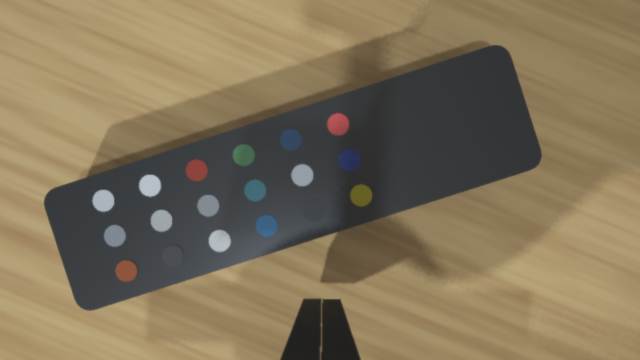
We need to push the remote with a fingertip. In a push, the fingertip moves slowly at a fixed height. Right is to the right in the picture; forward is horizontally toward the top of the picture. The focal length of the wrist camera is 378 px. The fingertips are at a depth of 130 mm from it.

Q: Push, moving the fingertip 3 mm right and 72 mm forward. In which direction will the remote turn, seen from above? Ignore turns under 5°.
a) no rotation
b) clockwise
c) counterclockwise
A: c

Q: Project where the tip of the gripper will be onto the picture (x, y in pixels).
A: (331, 97)

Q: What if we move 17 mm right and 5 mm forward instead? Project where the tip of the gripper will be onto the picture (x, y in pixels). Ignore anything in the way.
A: (372, 291)

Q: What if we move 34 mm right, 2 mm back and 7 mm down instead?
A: (414, 305)

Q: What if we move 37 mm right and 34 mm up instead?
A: (466, 351)

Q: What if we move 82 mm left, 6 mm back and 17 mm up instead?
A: (49, 344)
